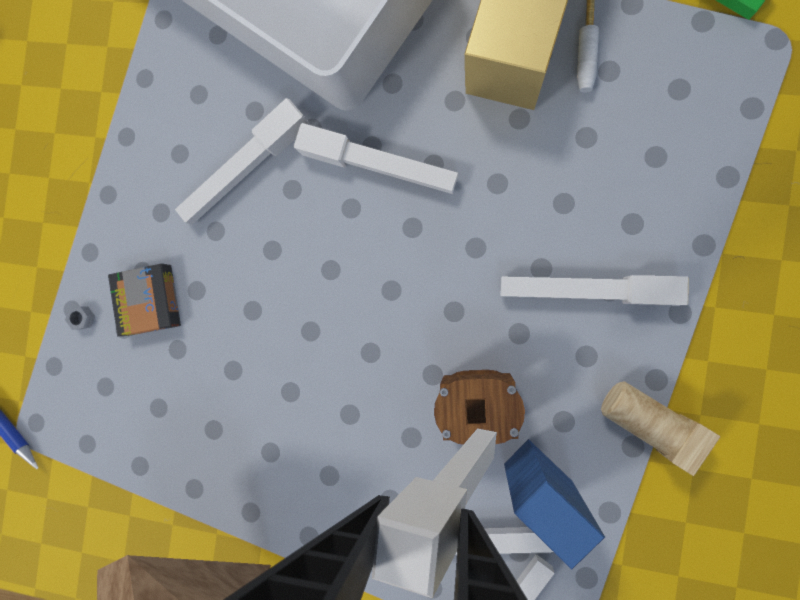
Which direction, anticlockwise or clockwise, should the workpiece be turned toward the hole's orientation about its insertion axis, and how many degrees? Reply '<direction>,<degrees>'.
anticlockwise,9

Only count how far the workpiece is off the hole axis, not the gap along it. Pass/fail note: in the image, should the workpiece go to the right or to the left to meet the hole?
To the left

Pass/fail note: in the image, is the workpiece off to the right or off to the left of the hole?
Off to the right

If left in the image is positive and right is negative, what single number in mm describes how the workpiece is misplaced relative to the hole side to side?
-3.2 mm

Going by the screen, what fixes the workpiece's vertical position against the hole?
Bring it higher

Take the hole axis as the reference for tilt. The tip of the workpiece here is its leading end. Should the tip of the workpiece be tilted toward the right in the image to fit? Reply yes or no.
no

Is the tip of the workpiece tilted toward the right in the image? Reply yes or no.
yes
